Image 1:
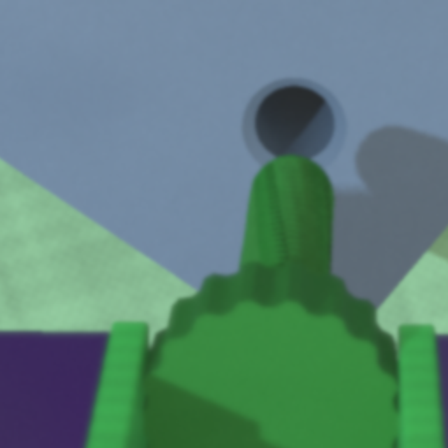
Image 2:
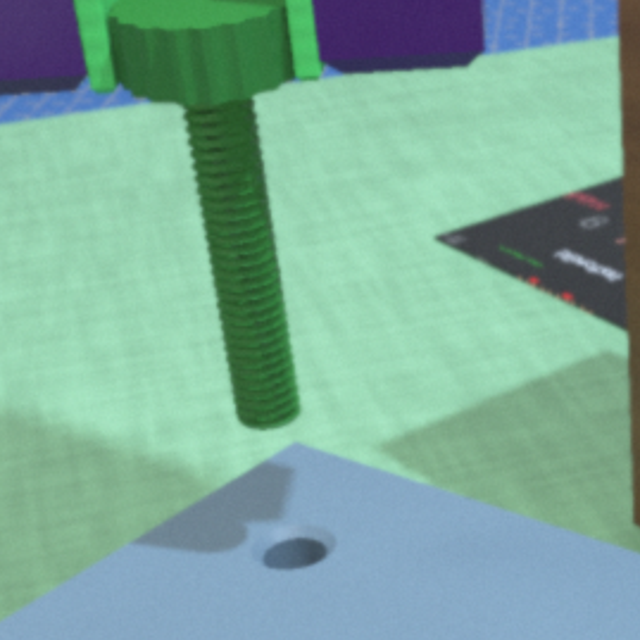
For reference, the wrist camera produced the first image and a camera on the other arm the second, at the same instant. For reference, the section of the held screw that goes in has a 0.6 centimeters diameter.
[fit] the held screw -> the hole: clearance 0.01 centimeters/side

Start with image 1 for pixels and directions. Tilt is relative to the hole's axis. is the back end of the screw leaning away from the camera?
no
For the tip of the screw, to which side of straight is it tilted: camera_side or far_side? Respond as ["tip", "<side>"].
["tip", "far_side"]
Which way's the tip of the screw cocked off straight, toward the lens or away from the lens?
Away
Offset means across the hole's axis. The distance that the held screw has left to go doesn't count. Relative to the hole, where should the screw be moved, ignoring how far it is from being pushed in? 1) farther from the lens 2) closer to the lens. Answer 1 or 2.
1
